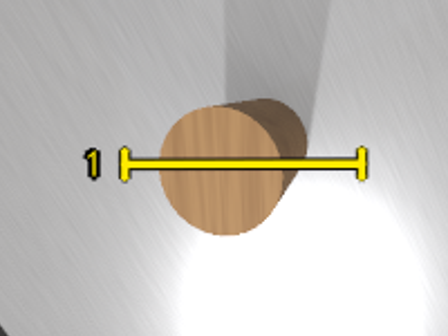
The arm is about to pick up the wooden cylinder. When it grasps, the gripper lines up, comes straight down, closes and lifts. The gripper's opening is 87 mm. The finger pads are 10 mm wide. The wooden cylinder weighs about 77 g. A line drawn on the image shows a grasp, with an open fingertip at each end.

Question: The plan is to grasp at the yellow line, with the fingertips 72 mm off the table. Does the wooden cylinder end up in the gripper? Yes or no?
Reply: Yes
